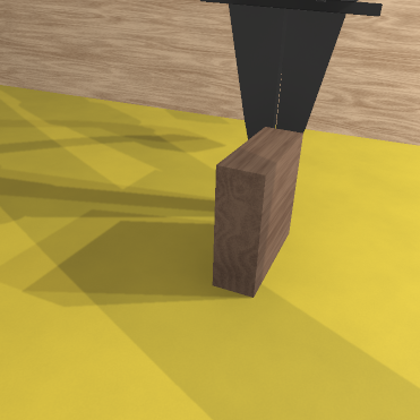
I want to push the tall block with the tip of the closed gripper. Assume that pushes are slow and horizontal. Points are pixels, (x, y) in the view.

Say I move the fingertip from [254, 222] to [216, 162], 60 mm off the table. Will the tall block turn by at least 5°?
Yes.

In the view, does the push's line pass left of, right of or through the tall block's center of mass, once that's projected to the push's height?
Left of it

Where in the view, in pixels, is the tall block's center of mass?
[259, 206]

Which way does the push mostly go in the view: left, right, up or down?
up
